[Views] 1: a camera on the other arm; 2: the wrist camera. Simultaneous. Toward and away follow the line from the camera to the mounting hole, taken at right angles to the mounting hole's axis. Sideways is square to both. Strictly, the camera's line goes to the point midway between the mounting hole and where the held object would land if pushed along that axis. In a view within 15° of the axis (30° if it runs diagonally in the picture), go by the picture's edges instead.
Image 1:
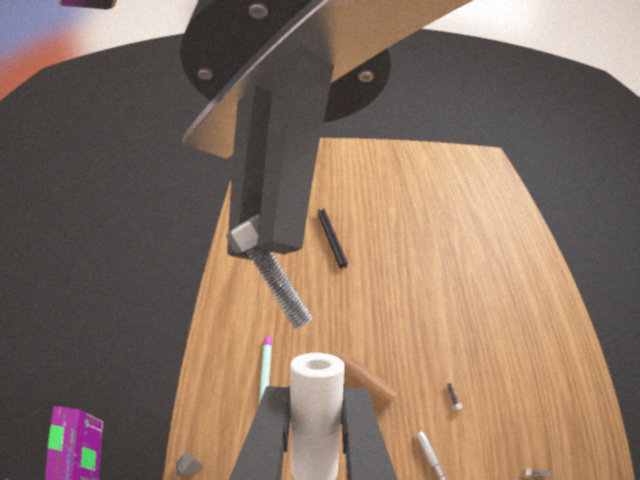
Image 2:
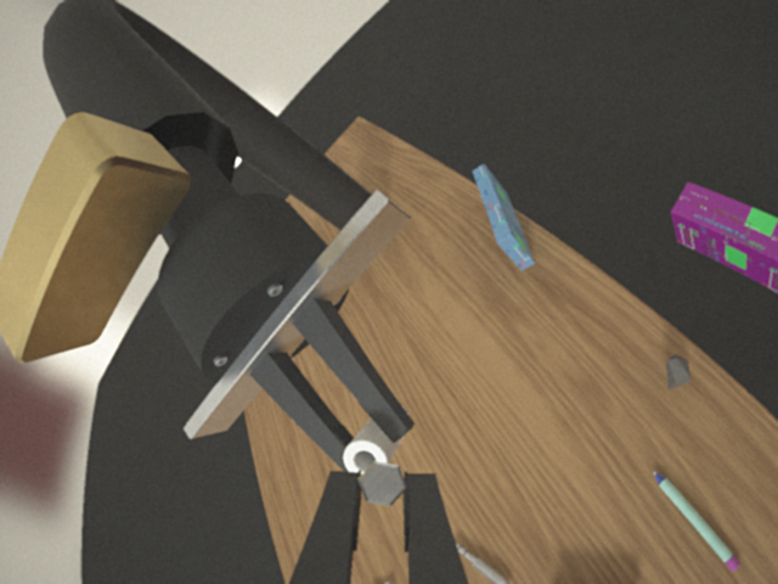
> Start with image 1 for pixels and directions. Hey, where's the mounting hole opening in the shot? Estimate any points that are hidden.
(317, 363)
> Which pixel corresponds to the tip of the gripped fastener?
(302, 322)
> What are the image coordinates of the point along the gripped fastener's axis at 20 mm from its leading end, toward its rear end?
(264, 260)
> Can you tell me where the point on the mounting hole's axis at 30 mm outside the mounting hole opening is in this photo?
(320, 250)
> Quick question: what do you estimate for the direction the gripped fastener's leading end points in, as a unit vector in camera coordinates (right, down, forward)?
[0.48, 0.85, 0.20]
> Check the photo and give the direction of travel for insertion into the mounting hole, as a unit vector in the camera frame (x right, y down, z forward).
[-0.02, 1.00, 0.09]
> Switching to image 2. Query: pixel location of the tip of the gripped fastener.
(378, 479)
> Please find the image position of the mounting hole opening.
(364, 461)
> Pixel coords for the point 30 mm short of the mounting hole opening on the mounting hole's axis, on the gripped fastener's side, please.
(331, 510)
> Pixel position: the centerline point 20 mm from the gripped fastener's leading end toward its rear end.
(381, 482)
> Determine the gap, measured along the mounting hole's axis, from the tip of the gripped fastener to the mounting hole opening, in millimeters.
10
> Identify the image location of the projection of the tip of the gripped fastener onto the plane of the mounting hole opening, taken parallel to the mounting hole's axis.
(386, 465)
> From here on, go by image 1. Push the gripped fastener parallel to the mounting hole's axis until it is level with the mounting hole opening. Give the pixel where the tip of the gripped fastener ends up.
(302, 354)
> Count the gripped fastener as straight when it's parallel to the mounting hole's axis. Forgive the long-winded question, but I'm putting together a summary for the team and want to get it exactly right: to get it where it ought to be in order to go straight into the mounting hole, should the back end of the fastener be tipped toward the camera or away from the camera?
Away
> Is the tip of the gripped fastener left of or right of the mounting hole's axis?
left
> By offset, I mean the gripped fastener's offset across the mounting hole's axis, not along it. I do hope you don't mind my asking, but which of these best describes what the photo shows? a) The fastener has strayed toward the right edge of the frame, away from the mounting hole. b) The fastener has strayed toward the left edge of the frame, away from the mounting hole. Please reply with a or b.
b
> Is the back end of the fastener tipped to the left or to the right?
left
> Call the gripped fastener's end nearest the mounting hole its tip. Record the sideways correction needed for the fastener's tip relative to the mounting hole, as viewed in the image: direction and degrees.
Left, 30°
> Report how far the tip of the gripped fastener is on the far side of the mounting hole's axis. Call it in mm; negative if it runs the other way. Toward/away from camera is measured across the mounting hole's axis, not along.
6
